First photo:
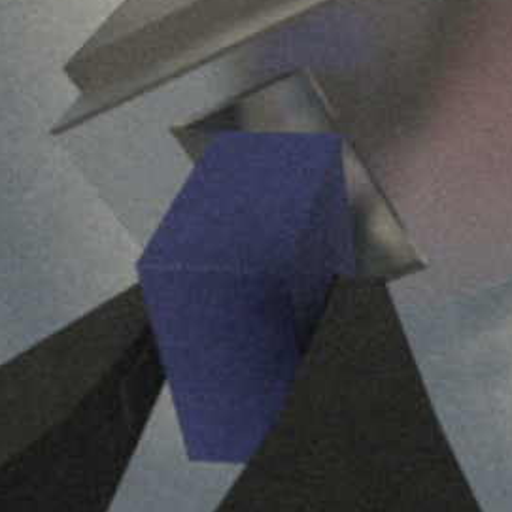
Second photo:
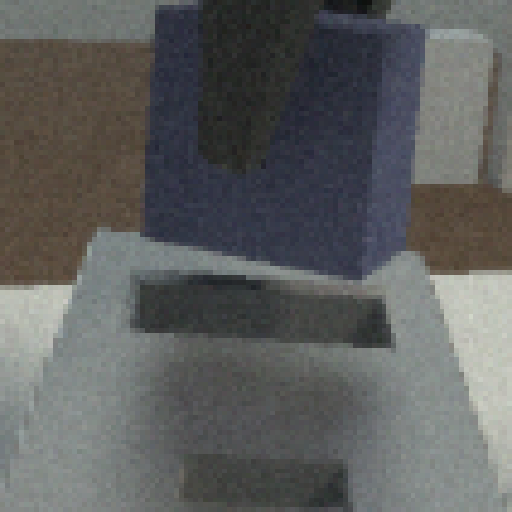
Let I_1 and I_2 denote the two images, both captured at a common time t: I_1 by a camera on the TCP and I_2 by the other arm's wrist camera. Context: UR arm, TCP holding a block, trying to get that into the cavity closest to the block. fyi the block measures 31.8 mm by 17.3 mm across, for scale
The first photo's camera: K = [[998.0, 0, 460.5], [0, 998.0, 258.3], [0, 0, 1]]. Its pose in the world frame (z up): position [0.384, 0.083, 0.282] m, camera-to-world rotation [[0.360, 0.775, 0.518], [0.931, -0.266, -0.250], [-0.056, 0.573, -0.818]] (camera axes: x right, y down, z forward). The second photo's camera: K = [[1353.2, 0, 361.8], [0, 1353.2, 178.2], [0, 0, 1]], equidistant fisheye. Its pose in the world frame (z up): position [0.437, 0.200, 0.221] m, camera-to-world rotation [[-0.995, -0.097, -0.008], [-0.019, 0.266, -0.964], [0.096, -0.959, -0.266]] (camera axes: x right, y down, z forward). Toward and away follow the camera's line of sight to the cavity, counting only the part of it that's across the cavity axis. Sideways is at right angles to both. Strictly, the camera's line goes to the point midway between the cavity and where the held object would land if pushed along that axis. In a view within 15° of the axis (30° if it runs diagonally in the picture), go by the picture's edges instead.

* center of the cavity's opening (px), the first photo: (303, 199)
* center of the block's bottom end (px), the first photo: (293, 227)
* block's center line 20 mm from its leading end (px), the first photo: (257, 314)
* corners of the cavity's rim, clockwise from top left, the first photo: (179, 130), (301, 75), (418, 263), (304, 306)
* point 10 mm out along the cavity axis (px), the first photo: (290, 235)
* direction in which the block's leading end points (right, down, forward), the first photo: [0.09, -0.59, 0.81]
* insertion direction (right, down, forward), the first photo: [0.06, -0.57, 0.82]
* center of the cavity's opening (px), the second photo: (263, 307)
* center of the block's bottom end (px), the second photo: (273, 245)
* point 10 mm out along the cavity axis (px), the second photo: (268, 239)
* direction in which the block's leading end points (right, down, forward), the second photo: [-0.09, 0.97, 0.23]
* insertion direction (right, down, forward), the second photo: [-0.10, 0.96, 0.27]
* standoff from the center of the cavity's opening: 9.4 mm
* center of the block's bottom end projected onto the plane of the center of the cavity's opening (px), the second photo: (268, 309)
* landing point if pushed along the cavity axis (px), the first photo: (305, 194)
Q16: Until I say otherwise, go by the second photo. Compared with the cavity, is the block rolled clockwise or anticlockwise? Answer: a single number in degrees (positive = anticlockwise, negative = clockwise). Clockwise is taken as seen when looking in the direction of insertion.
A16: -25
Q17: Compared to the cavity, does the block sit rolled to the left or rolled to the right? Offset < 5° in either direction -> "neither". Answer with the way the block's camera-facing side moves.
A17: left
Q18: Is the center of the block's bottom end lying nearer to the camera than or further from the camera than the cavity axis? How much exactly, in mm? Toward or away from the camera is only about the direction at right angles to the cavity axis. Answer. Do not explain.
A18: 0.7 mm nearer
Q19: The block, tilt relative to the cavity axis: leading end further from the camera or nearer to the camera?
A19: nearer
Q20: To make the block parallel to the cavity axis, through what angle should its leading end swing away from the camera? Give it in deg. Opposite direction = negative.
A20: 2
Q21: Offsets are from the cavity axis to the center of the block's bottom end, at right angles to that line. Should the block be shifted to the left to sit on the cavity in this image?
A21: Yes
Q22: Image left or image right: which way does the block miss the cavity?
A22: Image right
